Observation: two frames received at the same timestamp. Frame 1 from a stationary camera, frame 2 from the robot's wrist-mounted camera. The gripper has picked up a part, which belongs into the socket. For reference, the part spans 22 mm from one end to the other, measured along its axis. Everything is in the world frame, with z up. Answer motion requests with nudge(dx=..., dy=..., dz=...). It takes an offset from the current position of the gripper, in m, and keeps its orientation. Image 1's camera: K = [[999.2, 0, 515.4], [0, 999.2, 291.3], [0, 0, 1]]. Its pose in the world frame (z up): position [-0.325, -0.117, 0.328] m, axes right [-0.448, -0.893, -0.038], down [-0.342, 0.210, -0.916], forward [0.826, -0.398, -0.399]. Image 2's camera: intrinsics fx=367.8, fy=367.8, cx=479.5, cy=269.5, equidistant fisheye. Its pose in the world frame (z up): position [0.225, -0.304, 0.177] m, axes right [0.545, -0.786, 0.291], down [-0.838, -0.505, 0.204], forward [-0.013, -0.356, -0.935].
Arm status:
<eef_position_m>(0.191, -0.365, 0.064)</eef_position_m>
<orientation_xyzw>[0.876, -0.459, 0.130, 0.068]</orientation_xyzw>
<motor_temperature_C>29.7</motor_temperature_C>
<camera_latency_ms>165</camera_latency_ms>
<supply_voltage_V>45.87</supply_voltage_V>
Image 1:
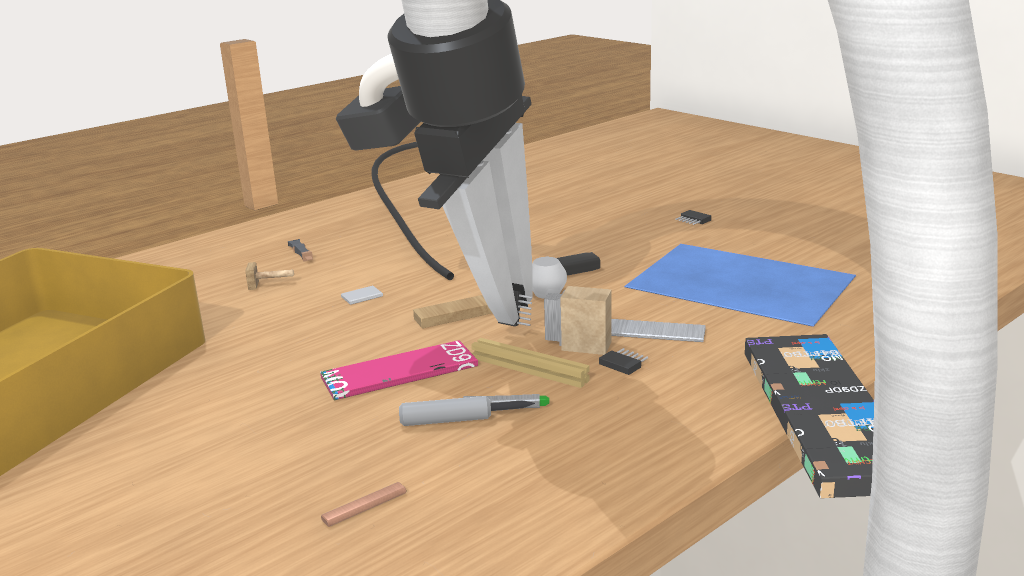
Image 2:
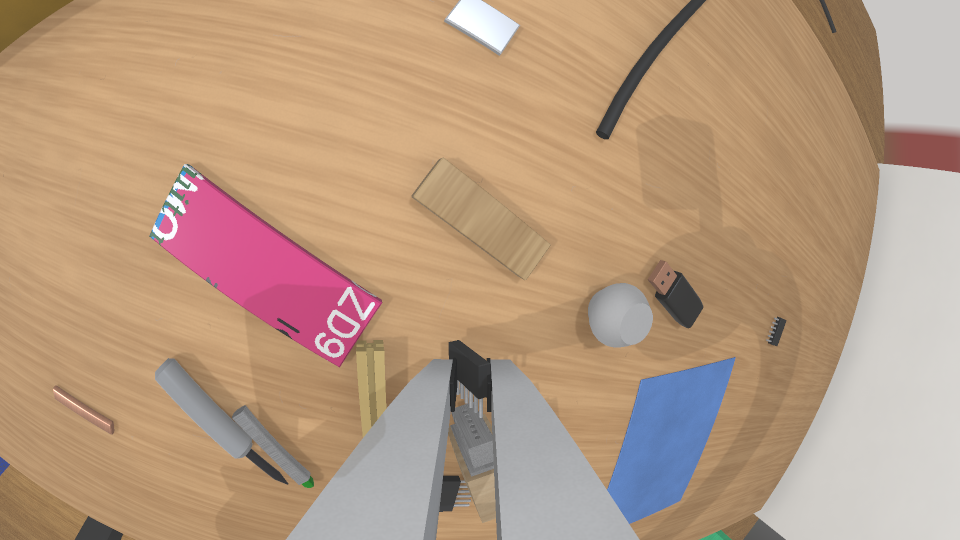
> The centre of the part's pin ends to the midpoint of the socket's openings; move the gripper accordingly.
nudge(dx=-0.008, dy=-0.007, dz=-0.002)
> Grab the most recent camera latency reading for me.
165 ms
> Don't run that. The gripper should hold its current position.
nudge(dx=0.000, dy=0.000, dz=0.000)
